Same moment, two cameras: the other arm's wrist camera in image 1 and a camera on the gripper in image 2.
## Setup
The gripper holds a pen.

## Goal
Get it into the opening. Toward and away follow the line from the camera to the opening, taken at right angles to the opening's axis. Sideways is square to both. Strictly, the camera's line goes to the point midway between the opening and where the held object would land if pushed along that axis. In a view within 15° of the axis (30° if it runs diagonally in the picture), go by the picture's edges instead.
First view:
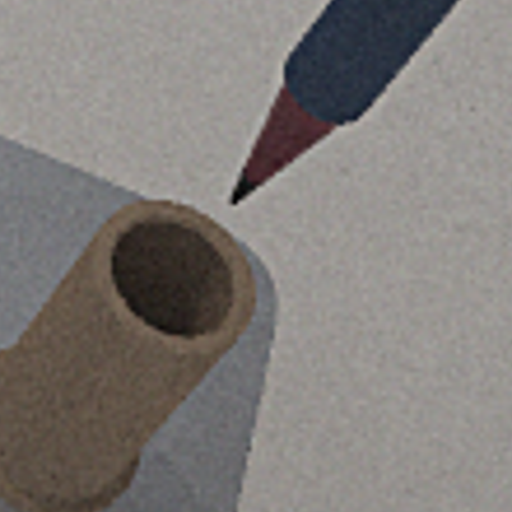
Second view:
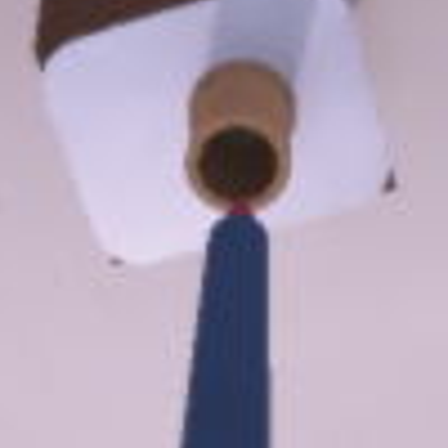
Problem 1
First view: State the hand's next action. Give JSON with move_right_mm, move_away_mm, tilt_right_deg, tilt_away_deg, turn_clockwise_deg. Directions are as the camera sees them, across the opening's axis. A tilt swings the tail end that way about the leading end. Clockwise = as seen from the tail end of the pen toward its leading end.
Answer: {"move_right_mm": 0.2, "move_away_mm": 1.1, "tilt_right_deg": 0, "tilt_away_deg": 0, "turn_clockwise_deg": 0}
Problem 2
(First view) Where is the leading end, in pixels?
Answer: (233, 200)
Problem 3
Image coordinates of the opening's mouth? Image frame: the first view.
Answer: (175, 275)
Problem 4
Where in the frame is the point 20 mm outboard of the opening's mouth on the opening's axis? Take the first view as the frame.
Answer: (246, 187)
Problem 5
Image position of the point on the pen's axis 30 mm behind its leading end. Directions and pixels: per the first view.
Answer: (353, 51)
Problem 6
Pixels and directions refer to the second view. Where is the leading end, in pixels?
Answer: (241, 195)
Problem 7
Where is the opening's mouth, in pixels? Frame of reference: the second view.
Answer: (237, 165)
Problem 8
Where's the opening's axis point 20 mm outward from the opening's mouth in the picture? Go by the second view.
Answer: (235, 197)
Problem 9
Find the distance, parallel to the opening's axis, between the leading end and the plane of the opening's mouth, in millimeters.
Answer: 18 mm
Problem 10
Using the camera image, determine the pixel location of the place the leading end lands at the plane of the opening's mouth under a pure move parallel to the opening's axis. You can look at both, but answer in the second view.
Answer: (243, 166)
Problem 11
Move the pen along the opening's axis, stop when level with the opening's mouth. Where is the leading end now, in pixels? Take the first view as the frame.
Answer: (169, 280)
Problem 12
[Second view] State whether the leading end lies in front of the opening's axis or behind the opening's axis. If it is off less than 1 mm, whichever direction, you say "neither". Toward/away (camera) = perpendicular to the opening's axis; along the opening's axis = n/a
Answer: neither
